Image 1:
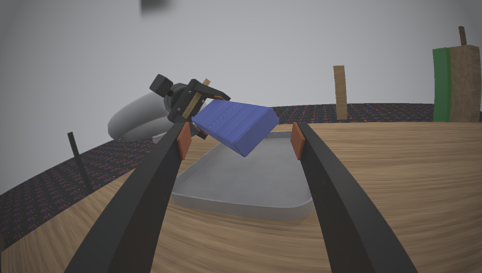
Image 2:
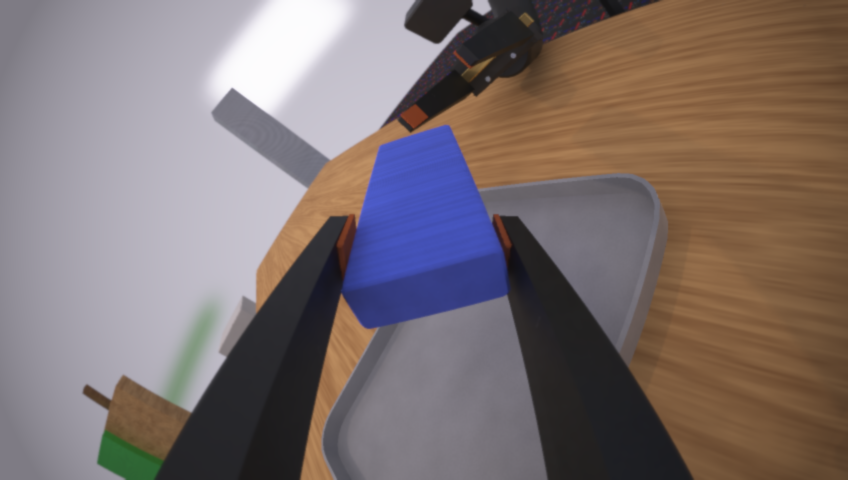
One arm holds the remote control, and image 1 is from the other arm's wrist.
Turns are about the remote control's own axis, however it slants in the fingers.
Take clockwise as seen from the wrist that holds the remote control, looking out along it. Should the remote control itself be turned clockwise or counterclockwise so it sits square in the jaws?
clockwise
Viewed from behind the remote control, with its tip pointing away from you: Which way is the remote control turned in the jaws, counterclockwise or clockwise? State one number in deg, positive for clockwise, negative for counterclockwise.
-17
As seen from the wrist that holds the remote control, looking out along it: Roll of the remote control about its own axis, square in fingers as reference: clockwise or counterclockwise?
counterclockwise
